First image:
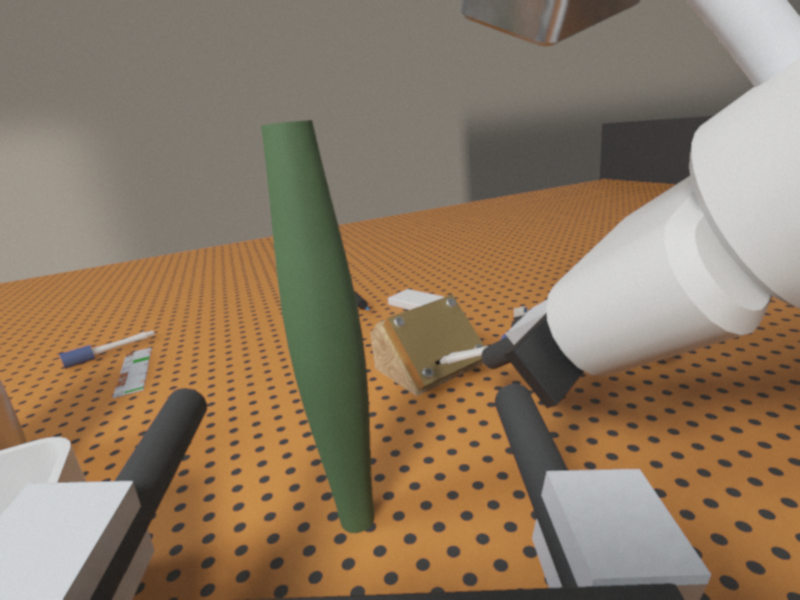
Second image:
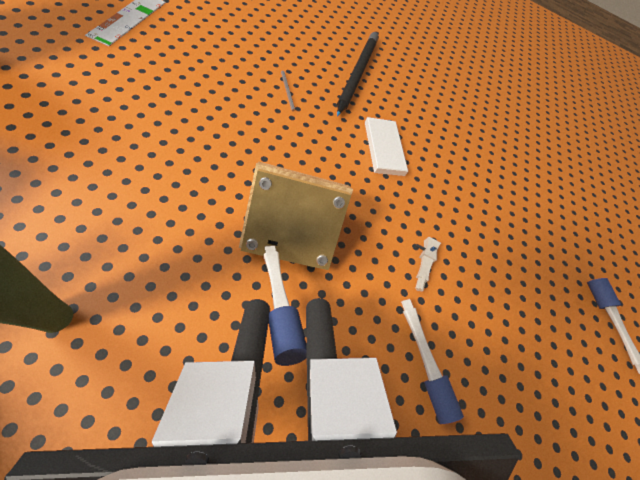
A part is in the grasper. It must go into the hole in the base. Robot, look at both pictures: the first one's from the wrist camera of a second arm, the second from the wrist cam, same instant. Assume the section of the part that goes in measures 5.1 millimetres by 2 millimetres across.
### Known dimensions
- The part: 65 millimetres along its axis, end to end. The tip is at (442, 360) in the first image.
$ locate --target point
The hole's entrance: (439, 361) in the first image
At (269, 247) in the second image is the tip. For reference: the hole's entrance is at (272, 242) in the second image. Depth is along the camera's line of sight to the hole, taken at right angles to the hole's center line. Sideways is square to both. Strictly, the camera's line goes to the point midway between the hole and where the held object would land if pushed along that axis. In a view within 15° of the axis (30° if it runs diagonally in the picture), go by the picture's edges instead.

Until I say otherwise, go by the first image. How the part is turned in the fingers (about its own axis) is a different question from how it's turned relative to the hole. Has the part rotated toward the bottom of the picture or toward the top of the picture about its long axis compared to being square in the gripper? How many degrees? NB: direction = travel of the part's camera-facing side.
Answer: 4 deg up

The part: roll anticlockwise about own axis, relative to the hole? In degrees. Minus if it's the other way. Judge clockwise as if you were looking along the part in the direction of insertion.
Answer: 14

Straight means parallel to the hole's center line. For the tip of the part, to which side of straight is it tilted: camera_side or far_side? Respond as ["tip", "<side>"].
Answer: ["tip", "camera_side"]

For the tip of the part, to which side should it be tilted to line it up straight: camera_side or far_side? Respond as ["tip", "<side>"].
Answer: ["tip", "far_side"]

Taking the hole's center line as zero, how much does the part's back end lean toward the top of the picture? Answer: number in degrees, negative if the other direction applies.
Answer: -22

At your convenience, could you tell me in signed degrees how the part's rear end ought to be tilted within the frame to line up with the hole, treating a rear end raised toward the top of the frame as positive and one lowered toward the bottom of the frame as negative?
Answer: +22°

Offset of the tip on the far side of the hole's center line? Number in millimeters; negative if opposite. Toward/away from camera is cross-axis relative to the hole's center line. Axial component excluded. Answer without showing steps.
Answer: -1

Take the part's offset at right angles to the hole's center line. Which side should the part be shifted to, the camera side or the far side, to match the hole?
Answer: The far side, 1 mm.

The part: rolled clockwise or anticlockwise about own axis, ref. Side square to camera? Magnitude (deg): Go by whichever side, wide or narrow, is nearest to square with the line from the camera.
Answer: Can't tell exactly from this view: somewhere between 14 deg anticlockwise and 46 deg anticlockwise. I'd look again from closer, or from another side.
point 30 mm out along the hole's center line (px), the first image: (461, 340)
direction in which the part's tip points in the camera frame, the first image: [-0.67, 0.26, 0.69]
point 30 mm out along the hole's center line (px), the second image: (268, 263)
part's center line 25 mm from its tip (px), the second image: (276, 281)
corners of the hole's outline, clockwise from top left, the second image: (268, 239), (278, 241), (277, 246), (267, 243)
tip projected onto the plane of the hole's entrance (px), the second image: (270, 244)
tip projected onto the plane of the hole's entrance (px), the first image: (438, 364)
